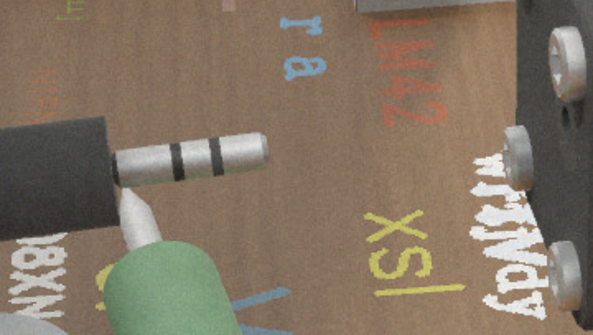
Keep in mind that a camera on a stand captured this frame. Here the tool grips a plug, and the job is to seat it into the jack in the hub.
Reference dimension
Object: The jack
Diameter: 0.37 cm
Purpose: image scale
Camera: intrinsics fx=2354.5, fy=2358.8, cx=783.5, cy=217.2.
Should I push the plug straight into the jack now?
No. Tilt the plug's rear end 2° toward the camera, pivoting on its tip. Move the plug 0.8 mm down in the image and 5.2 mm toward the camera. Then slide it straight in.
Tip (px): (267, 150)
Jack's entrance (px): (566, 124)
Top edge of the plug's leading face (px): (265, 137)
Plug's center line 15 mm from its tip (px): (101, 171)
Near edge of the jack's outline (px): (570, 124)
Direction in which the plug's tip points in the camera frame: [0.96, -0.14, 0.24]
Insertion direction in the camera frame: [0.95, -0.12, 0.29]
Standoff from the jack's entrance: 27.3 mm
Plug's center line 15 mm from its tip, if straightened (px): (100, 169)
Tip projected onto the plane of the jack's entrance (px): (555, 117)
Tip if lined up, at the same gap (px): (273, 158)
